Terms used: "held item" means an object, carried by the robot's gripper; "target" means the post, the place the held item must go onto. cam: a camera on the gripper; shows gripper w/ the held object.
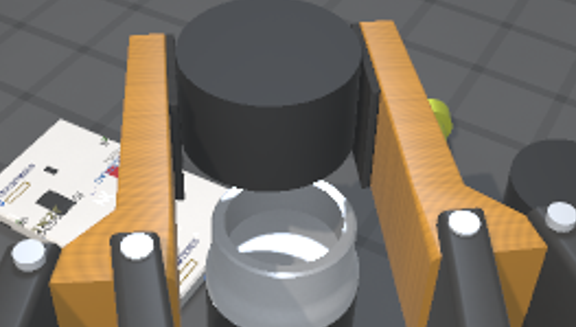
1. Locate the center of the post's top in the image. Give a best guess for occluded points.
[284, 220]

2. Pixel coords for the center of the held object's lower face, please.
[267, 132]

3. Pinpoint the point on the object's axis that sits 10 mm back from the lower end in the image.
[267, 90]

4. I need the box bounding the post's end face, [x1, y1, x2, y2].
[214, 171, 353, 273]

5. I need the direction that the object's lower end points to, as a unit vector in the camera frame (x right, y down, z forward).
[0.06, 0.75, 0.66]

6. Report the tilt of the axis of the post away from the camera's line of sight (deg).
43.9

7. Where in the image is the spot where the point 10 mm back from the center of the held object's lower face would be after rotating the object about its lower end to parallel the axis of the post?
[267, 90]

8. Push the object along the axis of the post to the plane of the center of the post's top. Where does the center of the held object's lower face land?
[266, 198]

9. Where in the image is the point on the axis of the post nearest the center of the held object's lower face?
[286, 153]

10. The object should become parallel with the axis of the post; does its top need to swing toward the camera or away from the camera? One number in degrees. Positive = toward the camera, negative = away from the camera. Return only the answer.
0.0

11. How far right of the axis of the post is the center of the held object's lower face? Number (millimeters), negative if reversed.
-3.5

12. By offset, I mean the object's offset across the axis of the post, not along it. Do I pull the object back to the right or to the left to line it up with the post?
right

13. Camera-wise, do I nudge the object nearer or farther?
nearer

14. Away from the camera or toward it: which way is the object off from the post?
away
